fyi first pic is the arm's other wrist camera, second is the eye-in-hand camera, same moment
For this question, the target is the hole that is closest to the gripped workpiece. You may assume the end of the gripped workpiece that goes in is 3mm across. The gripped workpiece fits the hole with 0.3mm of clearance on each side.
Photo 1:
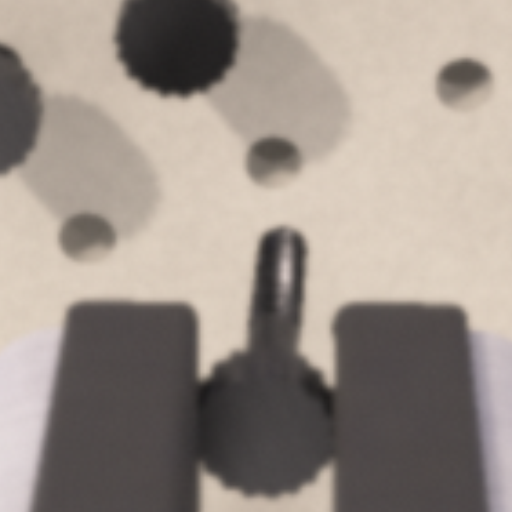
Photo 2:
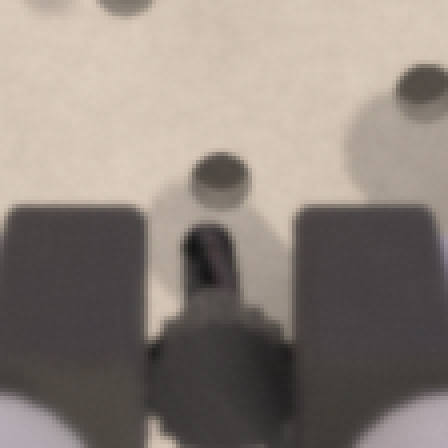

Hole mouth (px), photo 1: [273, 162]
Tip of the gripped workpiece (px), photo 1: [282, 247]
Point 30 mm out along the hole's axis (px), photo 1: [262, 477]
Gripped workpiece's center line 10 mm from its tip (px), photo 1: [272, 350]
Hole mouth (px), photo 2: [220, 182]
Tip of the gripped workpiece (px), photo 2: [207, 246]
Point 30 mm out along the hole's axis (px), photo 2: [221, 422]
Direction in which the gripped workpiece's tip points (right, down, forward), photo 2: [-0.04, -0.27, 0.96]
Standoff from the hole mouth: 10 mm
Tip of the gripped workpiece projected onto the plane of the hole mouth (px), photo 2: [208, 181]
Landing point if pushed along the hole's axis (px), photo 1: [285, 163]
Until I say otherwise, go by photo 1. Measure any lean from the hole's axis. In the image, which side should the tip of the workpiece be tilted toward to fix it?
Left
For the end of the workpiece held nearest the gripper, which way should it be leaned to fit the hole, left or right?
right
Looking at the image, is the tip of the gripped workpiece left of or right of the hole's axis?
Right
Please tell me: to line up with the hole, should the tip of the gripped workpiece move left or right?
Left
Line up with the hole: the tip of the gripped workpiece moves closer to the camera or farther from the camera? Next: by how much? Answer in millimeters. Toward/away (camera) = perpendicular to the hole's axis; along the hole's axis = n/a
0 mm
